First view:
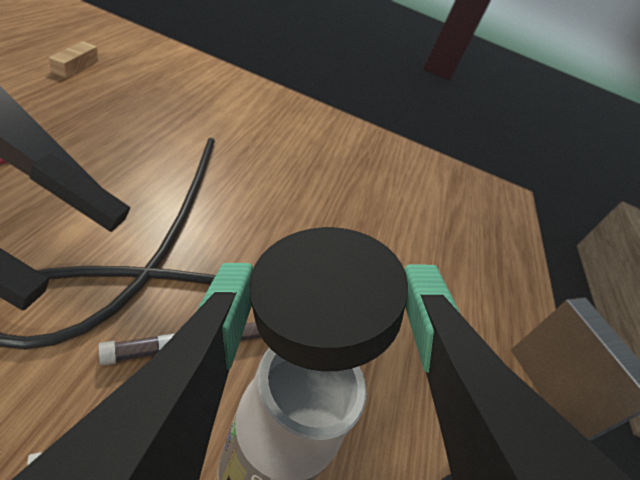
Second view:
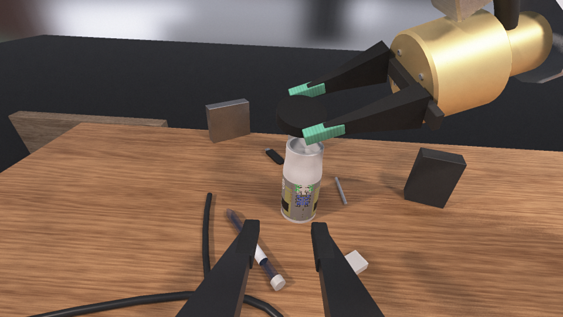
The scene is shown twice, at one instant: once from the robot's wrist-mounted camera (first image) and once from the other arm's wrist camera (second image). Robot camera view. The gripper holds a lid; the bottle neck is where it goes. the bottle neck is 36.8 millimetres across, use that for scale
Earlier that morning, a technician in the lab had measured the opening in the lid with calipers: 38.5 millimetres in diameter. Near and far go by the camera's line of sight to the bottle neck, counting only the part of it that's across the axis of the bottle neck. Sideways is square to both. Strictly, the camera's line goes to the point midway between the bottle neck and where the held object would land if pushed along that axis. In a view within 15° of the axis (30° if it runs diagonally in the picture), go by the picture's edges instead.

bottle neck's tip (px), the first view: x=313, y=380
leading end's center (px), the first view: x=328, y=304
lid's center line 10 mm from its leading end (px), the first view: x=328, y=282
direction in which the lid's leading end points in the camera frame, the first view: [0.01, 0.73, 0.68]
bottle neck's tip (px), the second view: x=305, y=144
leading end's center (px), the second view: x=300, y=120
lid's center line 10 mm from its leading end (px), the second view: x=301, y=111
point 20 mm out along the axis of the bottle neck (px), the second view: x=307, y=126
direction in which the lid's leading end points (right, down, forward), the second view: [-0.09, 0.63, 0.77]
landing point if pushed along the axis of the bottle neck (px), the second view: x=297, y=147
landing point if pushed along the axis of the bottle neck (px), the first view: x=303, y=354
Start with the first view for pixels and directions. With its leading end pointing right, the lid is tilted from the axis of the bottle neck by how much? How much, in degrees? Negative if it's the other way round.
16
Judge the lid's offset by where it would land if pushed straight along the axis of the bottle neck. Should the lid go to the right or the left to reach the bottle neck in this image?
The right
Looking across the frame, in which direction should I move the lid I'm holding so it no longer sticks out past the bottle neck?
To the right.
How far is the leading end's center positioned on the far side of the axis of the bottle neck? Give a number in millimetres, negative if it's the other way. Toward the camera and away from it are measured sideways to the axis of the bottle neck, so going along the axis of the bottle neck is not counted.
6.5
